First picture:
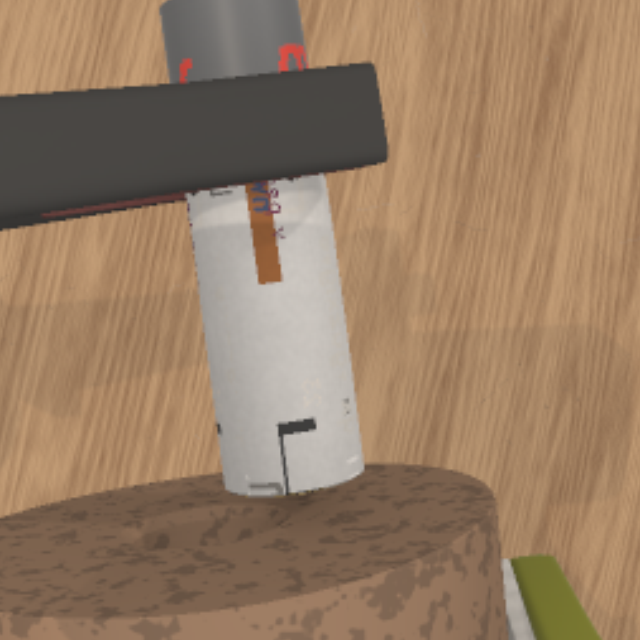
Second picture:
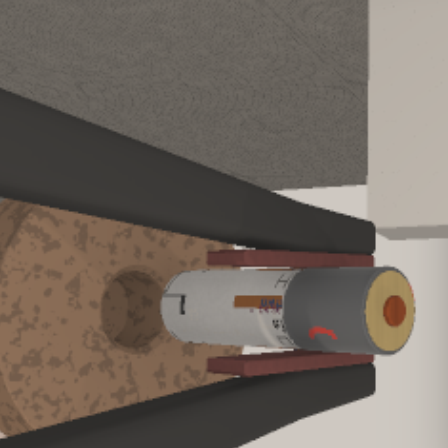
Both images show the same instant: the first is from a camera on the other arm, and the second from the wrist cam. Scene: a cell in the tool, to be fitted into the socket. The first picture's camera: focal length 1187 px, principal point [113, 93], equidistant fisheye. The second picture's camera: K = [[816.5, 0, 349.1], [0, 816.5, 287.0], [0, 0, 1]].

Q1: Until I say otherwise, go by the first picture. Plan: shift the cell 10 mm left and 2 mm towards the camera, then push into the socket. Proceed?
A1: Yes. It's already straight, so go ahead.
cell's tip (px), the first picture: [294, 480]
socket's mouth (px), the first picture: [204, 525]
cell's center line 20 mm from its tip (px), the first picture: [269, 287]
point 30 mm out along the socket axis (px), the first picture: [165, 230]
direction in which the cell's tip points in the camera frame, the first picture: [0.13, 0.98, -0.13]
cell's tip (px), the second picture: [188, 306]
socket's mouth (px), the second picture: [138, 309]
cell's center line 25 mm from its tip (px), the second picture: [279, 308]
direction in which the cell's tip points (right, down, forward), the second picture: [-0.77, 0.00, 0.64]
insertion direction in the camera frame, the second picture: [-0.77, 0.01, 0.63]
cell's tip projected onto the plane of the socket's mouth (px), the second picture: [179, 306]
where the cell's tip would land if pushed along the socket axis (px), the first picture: [298, 507]
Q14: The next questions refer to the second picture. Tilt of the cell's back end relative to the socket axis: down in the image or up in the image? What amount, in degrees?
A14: 1° down
